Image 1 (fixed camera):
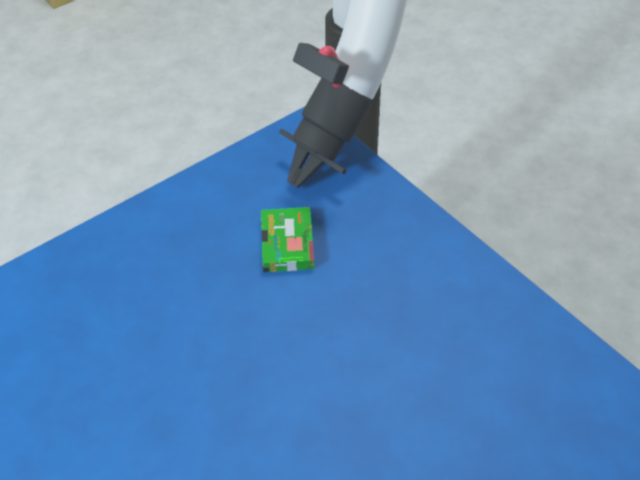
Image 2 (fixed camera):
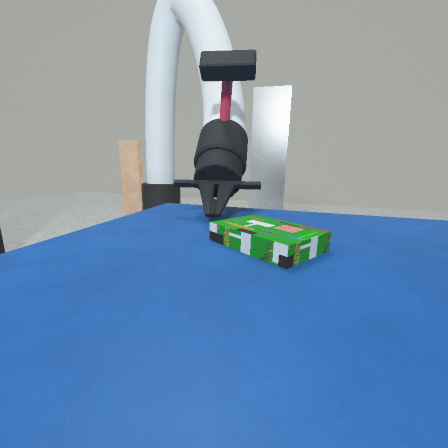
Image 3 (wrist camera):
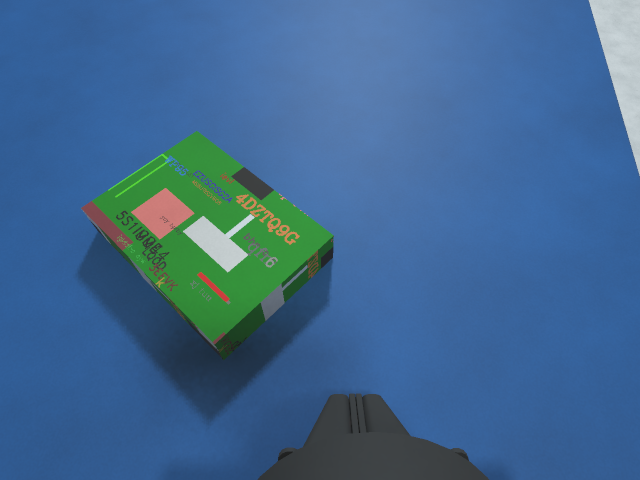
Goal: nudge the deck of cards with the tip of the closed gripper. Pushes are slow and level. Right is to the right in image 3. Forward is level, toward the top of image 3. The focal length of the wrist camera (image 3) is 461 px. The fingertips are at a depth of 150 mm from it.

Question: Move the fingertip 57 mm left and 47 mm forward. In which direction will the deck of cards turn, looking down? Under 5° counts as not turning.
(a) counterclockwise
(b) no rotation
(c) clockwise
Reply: c

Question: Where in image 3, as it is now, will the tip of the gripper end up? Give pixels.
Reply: [200, 275]

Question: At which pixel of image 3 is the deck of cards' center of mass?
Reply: [208, 233]

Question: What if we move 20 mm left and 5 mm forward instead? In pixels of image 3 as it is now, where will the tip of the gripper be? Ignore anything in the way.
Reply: [293, 385]

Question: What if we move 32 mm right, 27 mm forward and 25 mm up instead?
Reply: [459, 290]
